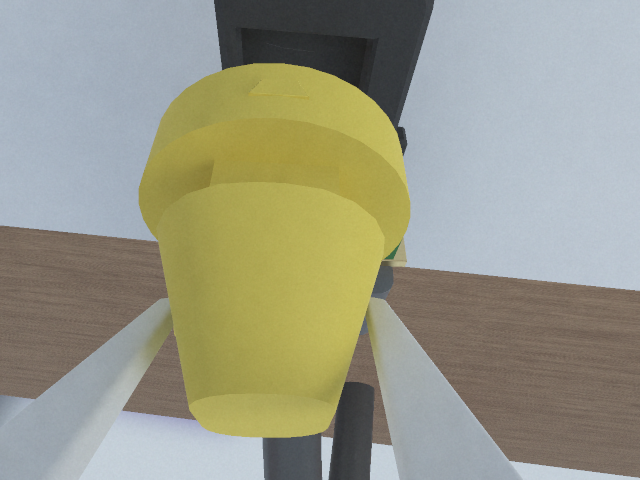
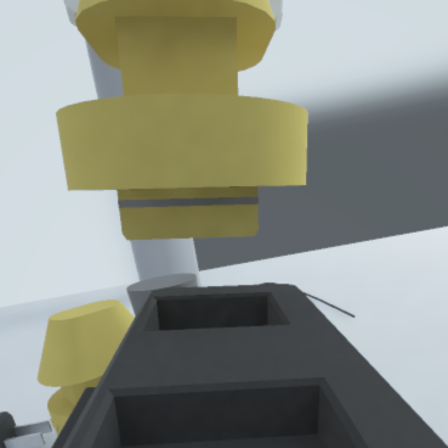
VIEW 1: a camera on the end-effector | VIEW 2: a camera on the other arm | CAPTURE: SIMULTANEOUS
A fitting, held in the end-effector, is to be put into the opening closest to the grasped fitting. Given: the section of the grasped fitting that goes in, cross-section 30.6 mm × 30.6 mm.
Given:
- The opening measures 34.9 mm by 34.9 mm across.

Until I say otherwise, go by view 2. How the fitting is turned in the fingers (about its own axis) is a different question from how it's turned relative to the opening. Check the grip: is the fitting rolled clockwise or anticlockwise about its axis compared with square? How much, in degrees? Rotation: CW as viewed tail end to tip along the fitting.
clockwise, 4°
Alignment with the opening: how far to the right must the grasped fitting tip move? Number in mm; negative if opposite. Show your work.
Tip at (192, 232), opening at (213, 308)
Gap along the axis ≈ 20.4 mm
Pushed straight in, it lands at (197, 309)
Its miss has a component of 15.6 px to the left
Scale that way ≈ 3.63 px/mm
Offset = 15.6 / 3.63 = 4.3 mm
So: 4.3
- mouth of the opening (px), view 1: (301, 95)
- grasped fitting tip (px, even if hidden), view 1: (283, 143)
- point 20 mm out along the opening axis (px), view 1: (300, 143)
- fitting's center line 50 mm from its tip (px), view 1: (270, 327)
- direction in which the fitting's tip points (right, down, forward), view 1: [-0.01, -0.82, 0.57]
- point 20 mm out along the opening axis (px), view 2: (209, 233)
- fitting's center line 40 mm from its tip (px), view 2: (180, 47)
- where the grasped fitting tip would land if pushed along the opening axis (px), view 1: (286, 94)
